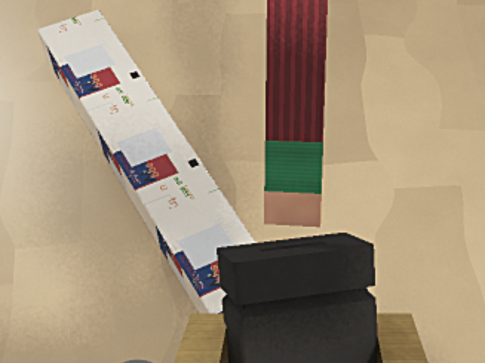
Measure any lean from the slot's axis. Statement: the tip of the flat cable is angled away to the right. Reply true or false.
false

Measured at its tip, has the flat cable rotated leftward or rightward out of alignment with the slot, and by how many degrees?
Leftward, 5°
